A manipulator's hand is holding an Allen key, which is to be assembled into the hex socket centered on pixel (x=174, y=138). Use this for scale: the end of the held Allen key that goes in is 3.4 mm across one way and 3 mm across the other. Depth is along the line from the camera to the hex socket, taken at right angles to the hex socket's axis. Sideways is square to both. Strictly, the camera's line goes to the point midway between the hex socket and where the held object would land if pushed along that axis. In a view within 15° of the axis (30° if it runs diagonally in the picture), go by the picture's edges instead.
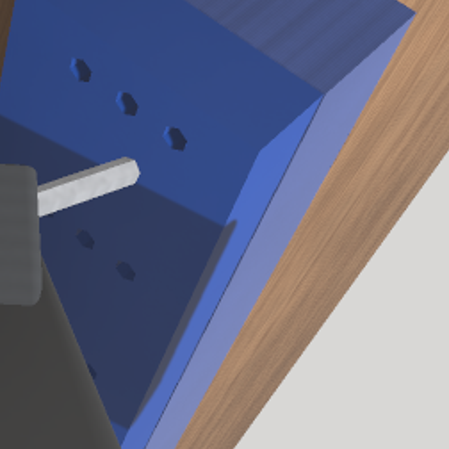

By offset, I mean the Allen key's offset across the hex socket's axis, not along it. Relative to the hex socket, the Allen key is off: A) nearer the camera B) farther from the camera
A

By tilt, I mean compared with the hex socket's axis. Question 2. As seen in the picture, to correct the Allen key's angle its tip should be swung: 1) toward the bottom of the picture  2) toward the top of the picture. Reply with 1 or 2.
2
